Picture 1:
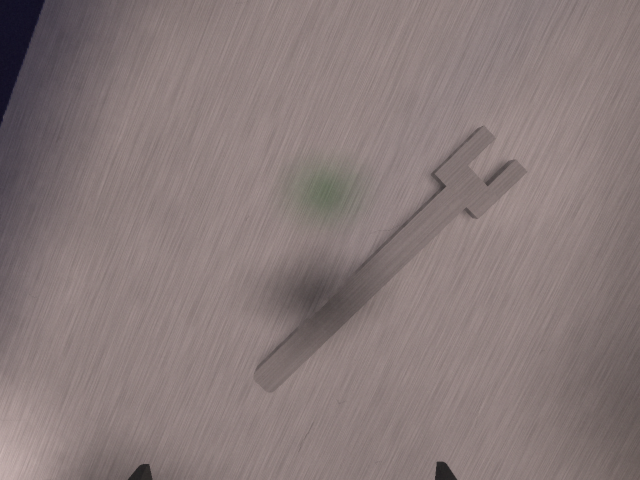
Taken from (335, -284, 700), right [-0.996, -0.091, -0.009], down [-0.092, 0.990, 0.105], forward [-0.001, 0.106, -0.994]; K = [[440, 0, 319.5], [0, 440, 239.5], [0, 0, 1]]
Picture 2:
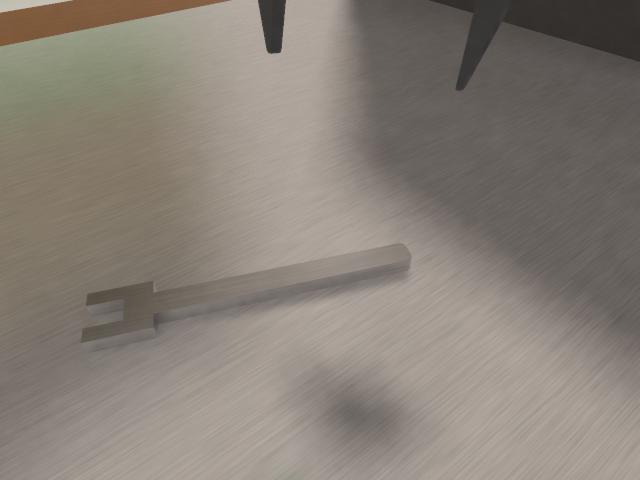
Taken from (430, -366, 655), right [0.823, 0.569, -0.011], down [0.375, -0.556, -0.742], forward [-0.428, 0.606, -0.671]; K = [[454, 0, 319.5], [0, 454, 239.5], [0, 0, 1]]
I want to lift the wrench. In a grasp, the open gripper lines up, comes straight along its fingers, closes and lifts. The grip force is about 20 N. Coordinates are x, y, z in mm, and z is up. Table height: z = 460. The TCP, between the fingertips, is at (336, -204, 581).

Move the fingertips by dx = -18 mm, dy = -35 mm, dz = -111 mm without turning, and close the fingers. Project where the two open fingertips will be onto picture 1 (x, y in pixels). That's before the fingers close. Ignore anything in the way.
(270, 282) and (424, 280)

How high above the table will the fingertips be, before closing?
9 mm

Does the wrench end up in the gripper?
No

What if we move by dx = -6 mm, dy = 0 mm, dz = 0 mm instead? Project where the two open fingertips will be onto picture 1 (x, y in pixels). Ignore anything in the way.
(171, 475) and (456, 472)

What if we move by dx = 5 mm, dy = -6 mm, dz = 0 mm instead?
(136, 452) and (422, 449)

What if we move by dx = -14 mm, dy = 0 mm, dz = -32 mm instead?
(224, 420) and (452, 418)

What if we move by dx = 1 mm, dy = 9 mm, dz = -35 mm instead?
(183, 436) and (406, 434)

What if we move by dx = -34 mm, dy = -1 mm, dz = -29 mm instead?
(279, 425) and (511, 423)

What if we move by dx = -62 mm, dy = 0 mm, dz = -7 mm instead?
(363, 476) and (634, 474)

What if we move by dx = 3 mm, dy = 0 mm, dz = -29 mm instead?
(175, 420) and (407, 418)
